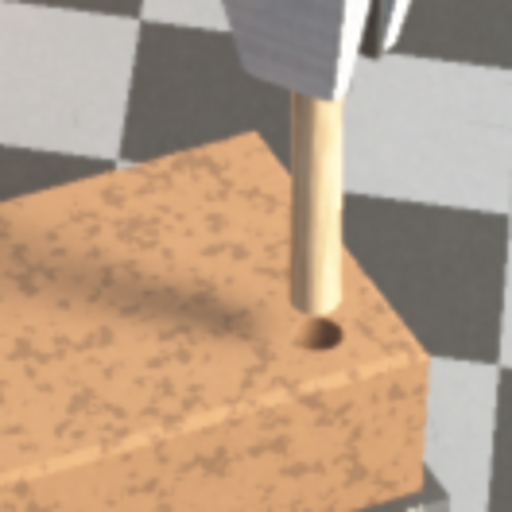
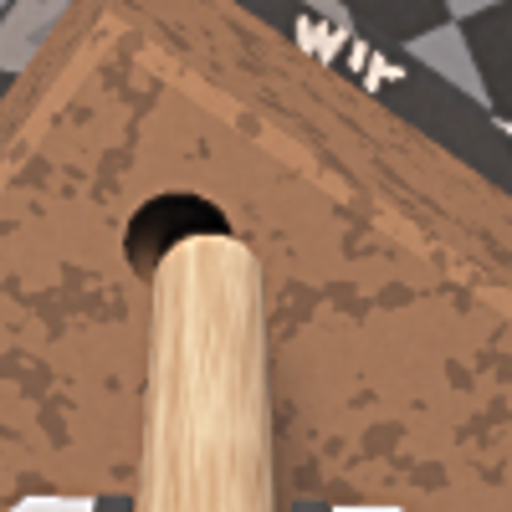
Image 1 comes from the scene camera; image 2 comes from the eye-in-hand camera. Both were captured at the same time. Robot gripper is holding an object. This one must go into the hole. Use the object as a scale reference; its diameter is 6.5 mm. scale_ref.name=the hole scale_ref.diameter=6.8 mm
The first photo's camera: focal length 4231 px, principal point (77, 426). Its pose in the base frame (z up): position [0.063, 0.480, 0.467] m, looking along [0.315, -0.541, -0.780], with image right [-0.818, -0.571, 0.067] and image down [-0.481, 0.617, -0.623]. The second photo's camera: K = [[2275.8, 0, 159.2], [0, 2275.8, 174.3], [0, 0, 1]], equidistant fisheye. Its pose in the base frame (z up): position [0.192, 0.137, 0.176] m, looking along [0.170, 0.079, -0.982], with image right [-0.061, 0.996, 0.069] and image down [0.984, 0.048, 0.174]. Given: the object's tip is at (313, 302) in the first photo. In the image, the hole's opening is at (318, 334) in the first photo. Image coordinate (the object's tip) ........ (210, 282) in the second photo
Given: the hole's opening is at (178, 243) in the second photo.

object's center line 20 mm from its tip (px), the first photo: (315, 183)
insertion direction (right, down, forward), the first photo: [0.01, 0.74, 0.67]
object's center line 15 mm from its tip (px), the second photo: (208, 391)
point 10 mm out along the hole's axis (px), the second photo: (174, 303)
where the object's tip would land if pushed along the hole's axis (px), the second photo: (211, 241)
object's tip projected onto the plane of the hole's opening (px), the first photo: (312, 343)
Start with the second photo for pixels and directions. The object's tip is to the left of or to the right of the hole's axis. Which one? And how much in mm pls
2 mm right
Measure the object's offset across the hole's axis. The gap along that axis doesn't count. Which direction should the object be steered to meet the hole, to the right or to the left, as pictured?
It should be steered to the left.
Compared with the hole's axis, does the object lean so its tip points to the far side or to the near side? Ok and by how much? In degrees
1° to the near side
